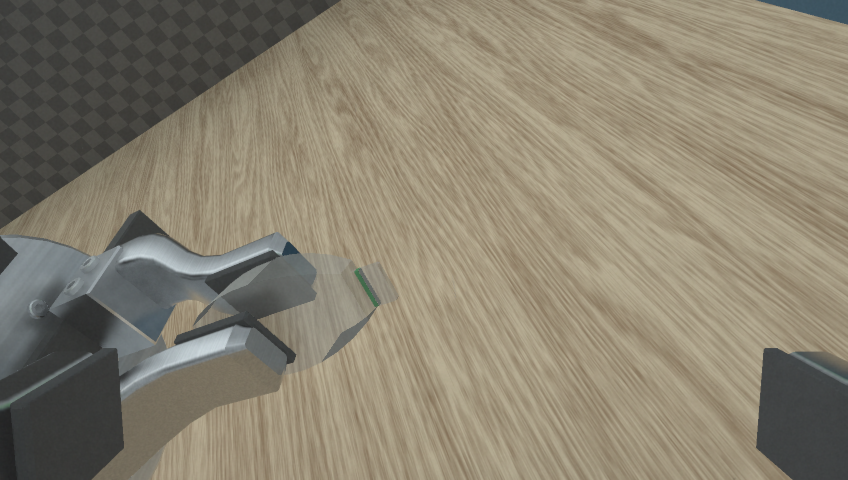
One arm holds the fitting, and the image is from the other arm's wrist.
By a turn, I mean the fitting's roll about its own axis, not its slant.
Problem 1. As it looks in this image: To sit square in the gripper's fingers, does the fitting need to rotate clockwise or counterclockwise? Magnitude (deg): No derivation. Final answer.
counterclockwise, 18°

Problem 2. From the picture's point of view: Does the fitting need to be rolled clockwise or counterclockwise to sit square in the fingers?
counterclockwise

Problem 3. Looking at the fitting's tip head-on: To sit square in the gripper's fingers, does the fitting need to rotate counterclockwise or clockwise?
counterclockwise
